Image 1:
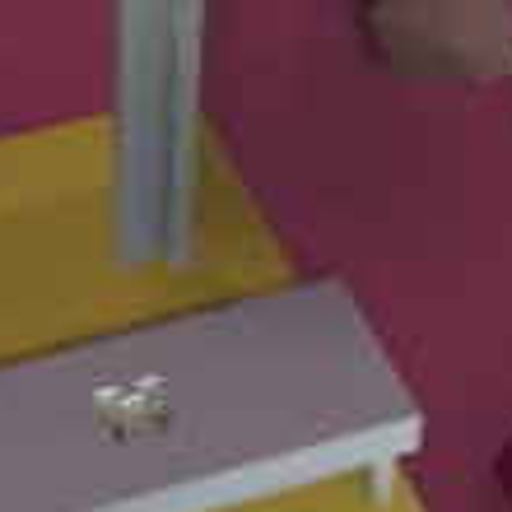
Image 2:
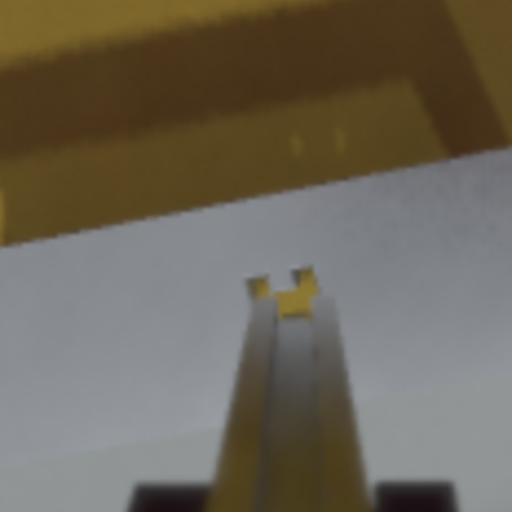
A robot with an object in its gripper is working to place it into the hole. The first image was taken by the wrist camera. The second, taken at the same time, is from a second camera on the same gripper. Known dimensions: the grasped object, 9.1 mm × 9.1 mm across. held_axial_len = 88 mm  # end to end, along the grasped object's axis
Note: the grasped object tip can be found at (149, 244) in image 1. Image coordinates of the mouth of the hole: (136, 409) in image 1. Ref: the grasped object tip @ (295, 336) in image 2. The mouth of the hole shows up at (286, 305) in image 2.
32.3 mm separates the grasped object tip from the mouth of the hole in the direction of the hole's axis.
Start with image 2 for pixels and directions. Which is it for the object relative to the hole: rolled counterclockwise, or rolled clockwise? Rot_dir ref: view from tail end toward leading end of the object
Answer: clockwise
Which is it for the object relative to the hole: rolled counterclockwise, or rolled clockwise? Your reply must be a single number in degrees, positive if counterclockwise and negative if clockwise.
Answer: -10.6
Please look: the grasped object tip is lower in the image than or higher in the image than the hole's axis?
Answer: higher
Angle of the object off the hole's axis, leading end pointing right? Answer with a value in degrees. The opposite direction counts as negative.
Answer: -5.7
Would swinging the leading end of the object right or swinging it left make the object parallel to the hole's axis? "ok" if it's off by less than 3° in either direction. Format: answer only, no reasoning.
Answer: right
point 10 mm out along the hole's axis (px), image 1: (130, 365)
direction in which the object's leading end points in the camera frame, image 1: [0.01, 0.75, 0.66]
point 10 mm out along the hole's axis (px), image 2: (278, 316)
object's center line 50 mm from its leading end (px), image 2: (294, 447)
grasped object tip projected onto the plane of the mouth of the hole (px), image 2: (319, 297)
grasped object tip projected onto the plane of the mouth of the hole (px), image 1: (166, 399)
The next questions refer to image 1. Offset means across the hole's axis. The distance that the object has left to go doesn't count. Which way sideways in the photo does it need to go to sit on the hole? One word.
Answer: left
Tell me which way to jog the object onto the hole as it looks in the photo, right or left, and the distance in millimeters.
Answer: Left, 5 millimeters
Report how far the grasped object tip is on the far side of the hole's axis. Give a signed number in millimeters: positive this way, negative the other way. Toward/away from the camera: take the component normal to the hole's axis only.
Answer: 1
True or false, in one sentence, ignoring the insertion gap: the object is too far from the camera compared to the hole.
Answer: True, it is too far from the camera.
